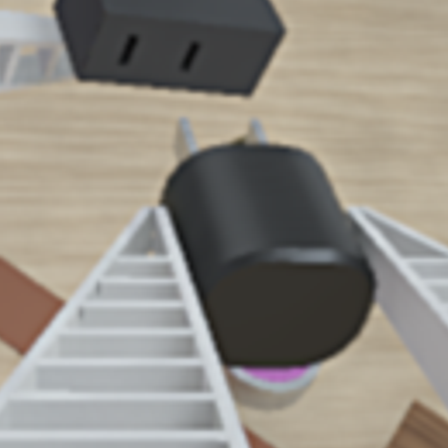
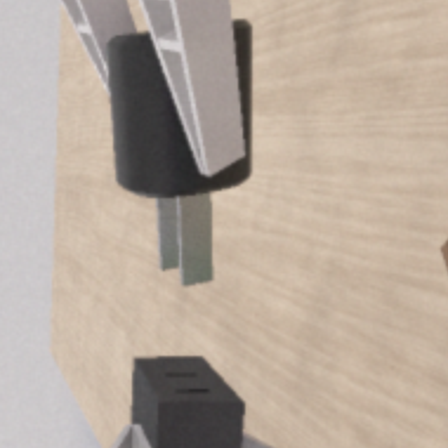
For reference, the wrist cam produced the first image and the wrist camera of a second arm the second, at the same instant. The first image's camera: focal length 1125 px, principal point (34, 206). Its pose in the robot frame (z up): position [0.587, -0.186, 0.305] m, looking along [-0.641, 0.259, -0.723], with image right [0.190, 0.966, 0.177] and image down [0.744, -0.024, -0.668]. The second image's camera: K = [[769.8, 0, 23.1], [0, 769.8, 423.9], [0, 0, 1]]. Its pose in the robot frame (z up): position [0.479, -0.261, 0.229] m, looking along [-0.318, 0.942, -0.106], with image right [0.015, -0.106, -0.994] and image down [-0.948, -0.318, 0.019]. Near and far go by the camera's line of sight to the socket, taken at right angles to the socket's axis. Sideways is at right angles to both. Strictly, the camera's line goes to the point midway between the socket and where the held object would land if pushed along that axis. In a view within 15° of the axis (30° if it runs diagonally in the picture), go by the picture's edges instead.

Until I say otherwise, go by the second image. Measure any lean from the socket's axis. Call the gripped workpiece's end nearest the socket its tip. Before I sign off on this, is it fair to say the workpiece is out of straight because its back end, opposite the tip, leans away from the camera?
No
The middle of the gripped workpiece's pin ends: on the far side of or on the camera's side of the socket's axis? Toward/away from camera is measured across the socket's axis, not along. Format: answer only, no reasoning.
far side
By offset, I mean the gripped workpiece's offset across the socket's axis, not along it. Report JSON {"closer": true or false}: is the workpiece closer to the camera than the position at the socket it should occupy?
{"closer": false}
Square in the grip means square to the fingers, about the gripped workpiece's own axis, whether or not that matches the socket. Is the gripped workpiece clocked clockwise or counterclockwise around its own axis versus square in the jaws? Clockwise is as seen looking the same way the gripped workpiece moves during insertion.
clockwise
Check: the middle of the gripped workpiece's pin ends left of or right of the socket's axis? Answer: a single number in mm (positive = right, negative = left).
-2
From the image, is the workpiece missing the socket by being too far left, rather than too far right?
Yes
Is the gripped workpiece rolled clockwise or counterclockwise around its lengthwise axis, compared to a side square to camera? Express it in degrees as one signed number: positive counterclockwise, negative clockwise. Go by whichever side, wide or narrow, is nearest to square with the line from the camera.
20
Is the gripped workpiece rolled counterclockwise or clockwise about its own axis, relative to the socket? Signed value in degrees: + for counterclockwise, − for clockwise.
10
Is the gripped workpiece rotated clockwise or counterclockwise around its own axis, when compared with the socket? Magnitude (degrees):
10 deg counterclockwise
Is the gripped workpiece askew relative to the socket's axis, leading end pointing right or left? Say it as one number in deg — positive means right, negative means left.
5
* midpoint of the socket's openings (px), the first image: (159, 53)
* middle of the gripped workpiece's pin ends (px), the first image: (215, 132)
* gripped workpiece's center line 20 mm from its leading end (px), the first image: (241, 203)
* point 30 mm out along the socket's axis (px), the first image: (207, 166)
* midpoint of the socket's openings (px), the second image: (186, 382)
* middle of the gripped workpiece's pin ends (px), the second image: (185, 275)
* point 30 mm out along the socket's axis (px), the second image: (195, 237)
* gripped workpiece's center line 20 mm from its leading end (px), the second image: (181, 176)
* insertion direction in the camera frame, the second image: [0.01, 0.95, 0.32]
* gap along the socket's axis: 22 mm
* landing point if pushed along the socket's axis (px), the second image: (179, 377)
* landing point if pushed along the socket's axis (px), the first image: (179, 52)
